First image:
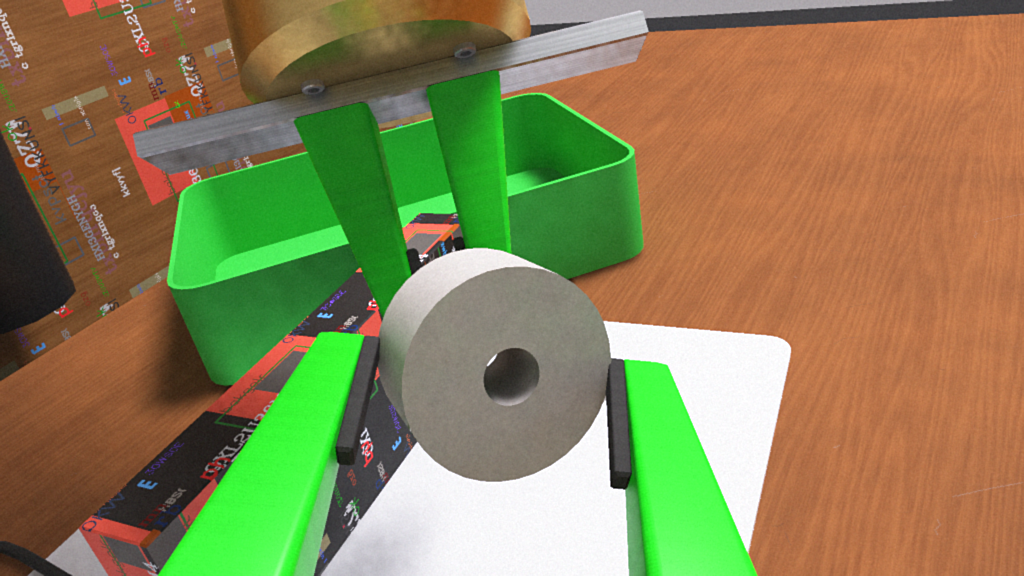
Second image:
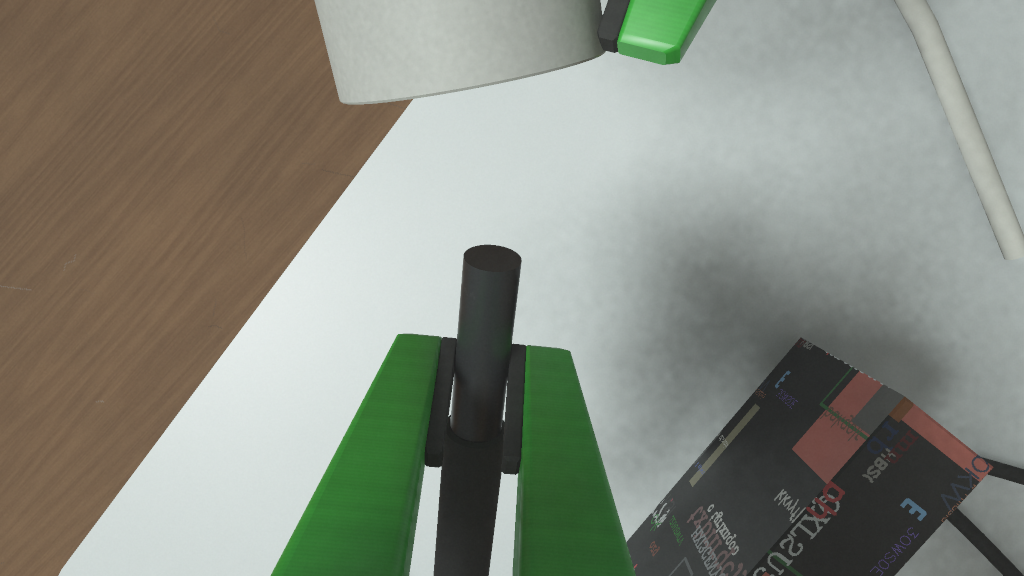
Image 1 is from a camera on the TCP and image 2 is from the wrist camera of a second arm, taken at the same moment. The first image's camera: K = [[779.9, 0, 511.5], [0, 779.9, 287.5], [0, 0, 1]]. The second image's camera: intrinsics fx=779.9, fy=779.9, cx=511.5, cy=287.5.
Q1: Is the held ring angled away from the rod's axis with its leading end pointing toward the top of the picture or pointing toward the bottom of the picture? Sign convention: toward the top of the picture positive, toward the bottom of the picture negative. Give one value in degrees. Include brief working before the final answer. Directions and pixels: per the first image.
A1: Leading end at (474, 345)
10 mm back along its center line: (495, 363)
If it were straight, that would be at (475, 359)
The difference has a component of 4.9 px toward the bottom of the picture
At about 6.34 px/mm, that's 4.9 / 6.34 = 0.8 mm
Its rear end leans asin(0.8 / 10) = 5° that way, so its leading end points toward the top of the picture
=> +5
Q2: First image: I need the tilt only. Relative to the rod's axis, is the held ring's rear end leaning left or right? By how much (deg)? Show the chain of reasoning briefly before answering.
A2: Leading end at (474, 345)
10 mm back along its center line: (495, 363)
If it were straight, that would be at (475, 359)
The difference has a component of 19.7 px right
At about 6.48 px/mm, that's 19.7 / 6.48 = 3.0 mm
Its rear end leans asin(3.0 / 10) = 17° that way, so its leading end points left
=> 17° right
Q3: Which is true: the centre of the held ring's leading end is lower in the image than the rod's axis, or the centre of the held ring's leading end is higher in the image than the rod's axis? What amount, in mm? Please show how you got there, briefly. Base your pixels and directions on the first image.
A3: Leading end at (474, 345), rod at (453, 337)
Gap along the axis ≈ 26.1 mm
Pushed straight on, it lands at (472, 319)
Its miss has a component of 18.1 px toward the top of the picture
Scale that way ≈ 4.93 px/mm
Offset = 18.1 / 4.93 = 3.7 mm
=> 3.7 mm higher
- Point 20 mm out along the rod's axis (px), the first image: (452, 359)
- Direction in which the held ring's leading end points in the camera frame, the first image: [-0.37, -0.20, 0.91]
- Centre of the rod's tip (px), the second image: (492, 257)
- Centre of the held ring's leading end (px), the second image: (473, 75)
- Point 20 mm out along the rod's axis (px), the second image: (506, 121)
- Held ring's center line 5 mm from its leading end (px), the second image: (465, 33)
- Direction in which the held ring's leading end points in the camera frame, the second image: [0.18, 0.92, 0.34]
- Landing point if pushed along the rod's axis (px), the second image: (459, 263)
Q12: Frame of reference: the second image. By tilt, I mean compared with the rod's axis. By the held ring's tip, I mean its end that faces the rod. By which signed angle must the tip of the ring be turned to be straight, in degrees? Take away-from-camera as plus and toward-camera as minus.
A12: +9°
